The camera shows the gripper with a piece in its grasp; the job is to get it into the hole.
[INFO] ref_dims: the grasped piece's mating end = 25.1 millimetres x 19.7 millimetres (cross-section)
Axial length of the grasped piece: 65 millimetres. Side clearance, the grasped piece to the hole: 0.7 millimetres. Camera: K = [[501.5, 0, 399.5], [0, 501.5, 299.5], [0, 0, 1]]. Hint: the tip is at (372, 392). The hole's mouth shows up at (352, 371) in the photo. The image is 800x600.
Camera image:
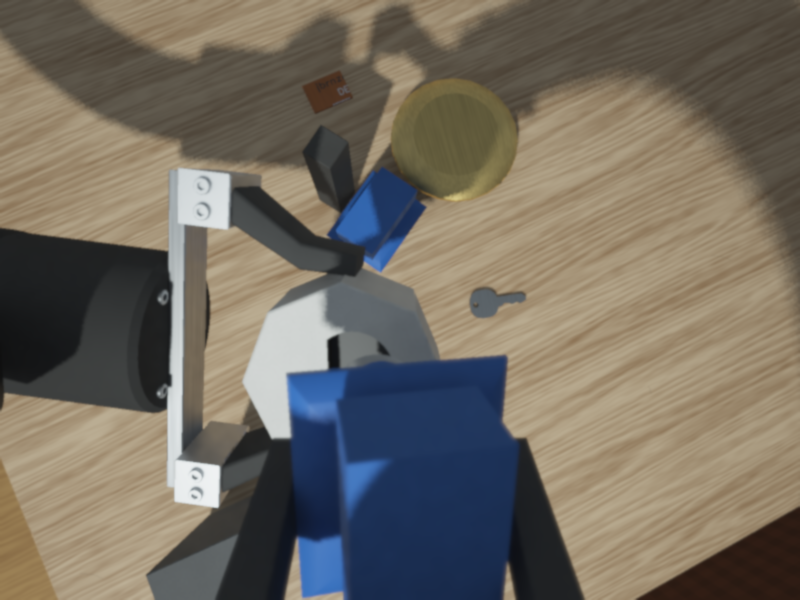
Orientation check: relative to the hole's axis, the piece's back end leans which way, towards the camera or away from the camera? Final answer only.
Away
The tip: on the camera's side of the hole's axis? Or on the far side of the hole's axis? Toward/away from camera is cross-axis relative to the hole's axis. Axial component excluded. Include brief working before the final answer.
Tip at (372, 392), hole at (352, 371)
Gap along the axis ≈ 16.4 mm
Pushed straight in, it lands at (375, 371)
Its miss has a component of 4.3 px towards the camera
Scale that way ≈ 2.94 px/mm
Offset = 4.3 / 2.94 = 1.5 mm
=> Camera's side
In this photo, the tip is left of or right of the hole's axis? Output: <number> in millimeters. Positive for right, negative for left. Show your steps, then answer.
Tip at (372, 392), hole at (352, 371)
Gap along the axis ≈ 16.4 mm
Pushed straight in, it lands at (375, 371)
Its miss has a component of 22.8 px right
Scale that way ≈ 3.15 px/mm
Offset = 22.8 / 3.15 = 7.2 mm
=> 7.2
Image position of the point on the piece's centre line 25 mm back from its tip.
(388, 443)
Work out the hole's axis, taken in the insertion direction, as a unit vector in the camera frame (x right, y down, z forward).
[0.00, -0.24, 0.97]
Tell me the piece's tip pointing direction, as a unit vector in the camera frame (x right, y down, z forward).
[-0.20, -0.31, 0.93]
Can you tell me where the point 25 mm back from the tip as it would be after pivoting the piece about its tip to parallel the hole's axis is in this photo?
(367, 436)
